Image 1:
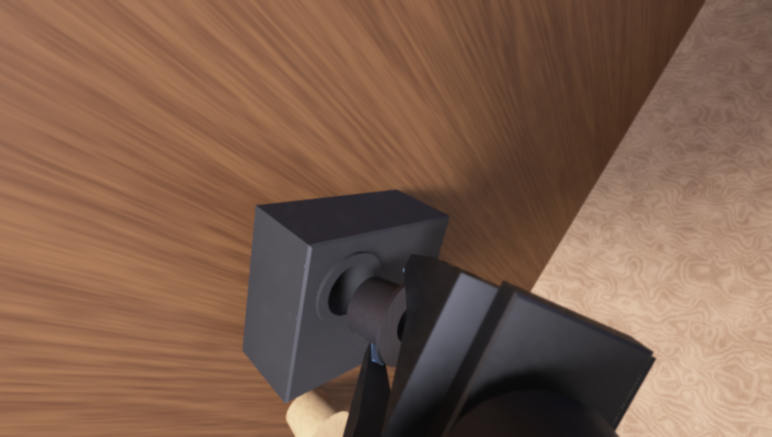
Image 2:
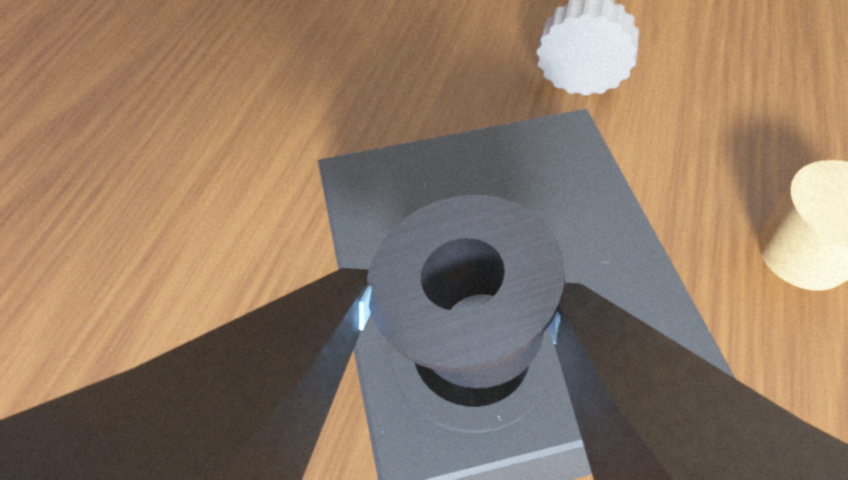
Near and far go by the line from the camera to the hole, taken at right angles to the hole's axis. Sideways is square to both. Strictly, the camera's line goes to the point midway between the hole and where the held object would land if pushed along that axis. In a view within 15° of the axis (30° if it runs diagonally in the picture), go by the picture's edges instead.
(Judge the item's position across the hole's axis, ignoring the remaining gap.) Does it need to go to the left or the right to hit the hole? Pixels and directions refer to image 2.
left
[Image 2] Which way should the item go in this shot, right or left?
It should go left.
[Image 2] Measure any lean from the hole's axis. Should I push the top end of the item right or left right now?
Right
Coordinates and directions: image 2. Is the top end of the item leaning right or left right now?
Left
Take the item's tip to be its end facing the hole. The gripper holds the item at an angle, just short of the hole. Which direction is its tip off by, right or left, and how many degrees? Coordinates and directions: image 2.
Right, 12.2 degrees
